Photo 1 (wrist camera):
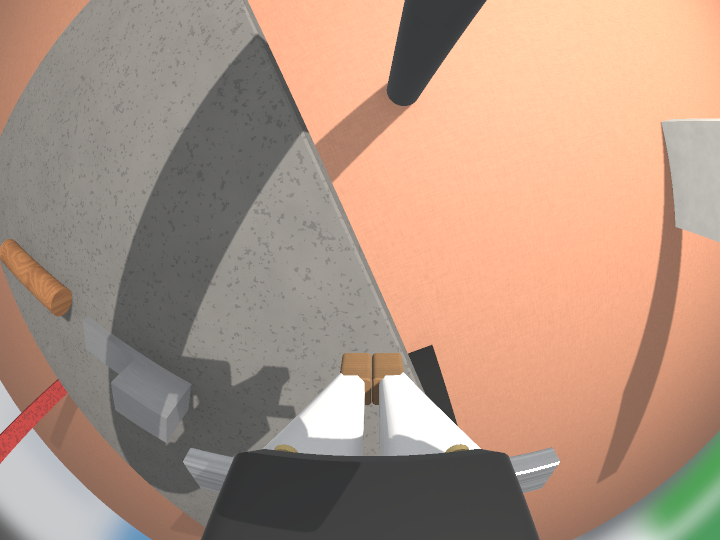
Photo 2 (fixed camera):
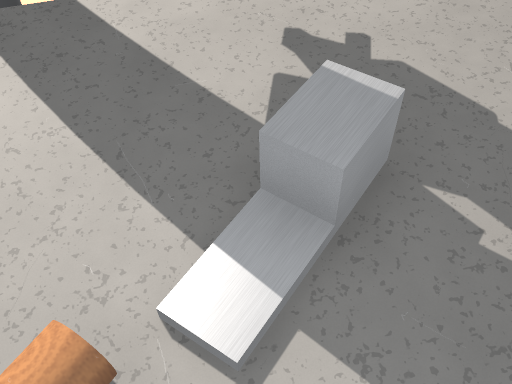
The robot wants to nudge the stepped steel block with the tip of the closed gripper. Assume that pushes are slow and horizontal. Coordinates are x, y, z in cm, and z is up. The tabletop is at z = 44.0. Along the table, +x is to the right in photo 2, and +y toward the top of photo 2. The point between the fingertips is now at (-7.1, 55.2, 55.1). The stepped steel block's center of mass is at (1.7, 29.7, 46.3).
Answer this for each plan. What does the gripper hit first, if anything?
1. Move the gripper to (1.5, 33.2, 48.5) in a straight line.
The stepped steel block
